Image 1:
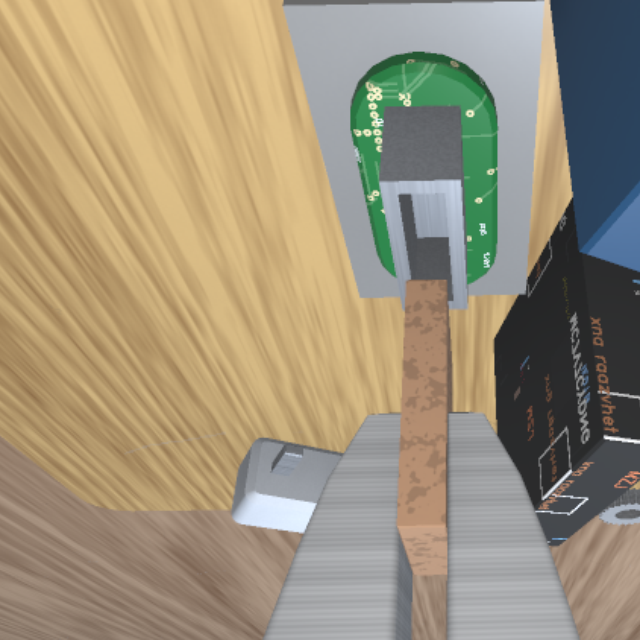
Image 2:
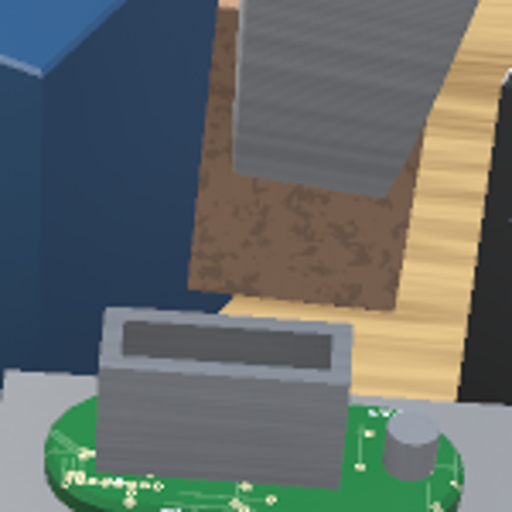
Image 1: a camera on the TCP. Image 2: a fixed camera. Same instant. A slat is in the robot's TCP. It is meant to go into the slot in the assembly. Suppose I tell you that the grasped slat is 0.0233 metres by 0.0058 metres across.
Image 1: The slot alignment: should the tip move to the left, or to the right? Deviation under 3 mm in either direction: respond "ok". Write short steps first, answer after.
Tip at [431, 325], slot at [428, 252]
Gap along the axis ≈ 8.7 mm
Pushed straight in, it lands at [432, 281]
Its miss has a component of 4.4 px to the right
Scale that way ≈ 6.34 px/mm
Offset = 4.4 / 6.34 = 0.7 mm
Final answer: ok
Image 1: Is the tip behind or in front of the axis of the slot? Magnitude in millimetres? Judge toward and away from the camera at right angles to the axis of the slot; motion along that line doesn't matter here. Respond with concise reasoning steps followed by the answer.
Image 1: tip at [431, 325], slot at [428, 252]
Image 2: tip at [292, 286], slot at [226, 345]
Let g be the gap along the axis, d the offset away from image 1's camera, and s the offset to the right in image 1
s ≈ 0.7 mm
In image 1 it looks 11.0 mm out along the axis: 0.74 g + 0.67 d = 11.0
In image 2 it looks 6.8 mm across the axis (right is positive): 1.0 d + 0.1 s = 6.8
Solving: g = 8.8 mm, d = 6.7 mm
Final answer: behind, 6.7 mm
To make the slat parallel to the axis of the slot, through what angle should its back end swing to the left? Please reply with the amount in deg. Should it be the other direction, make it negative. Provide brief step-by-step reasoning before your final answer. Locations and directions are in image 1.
Tip at [431, 325]
30 mm back along its center line: [428, 509]
If it were straight, that would be at [427, 506]
The difference has a component of 0.6 px to the right
At about 7.39 px/mm, that's 0.6 / 7.39 = 0.1 mm
Its back end leans asin(0.1 / 30) = 0° that way
Final answer: 0
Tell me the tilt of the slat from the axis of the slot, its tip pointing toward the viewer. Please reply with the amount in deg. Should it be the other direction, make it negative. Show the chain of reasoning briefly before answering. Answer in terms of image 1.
If it were straight, the slat would be seen about 54° from end-on
It's seen about 56° from end-on
Its back end leans 56 - 54 = 2° away from the viewer, so its tip points toward the viewer
Final answer: 2
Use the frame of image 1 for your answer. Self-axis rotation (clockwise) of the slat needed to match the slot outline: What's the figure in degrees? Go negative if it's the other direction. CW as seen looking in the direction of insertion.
-1
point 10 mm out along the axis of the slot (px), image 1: [427, 304]
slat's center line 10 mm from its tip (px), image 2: [302, 212]
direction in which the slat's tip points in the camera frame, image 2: [-0.07, 0.65, 0.75]
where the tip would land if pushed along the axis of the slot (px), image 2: [286, 348]
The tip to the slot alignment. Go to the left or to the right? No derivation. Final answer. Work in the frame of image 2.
left
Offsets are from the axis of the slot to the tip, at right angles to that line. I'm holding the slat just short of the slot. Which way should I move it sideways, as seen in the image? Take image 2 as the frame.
Left.
